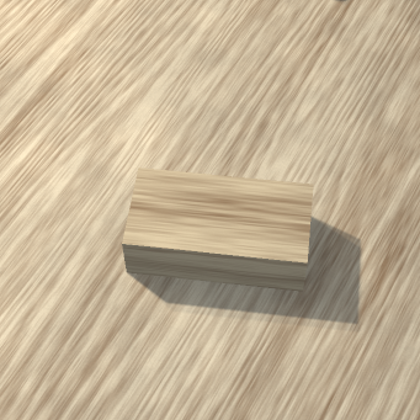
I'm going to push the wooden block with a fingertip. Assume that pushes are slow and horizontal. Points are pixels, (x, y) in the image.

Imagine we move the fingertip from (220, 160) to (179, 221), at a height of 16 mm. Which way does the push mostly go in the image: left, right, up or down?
down

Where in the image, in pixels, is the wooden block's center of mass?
(219, 228)

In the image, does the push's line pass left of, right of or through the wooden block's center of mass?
Left of it

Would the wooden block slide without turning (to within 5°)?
No
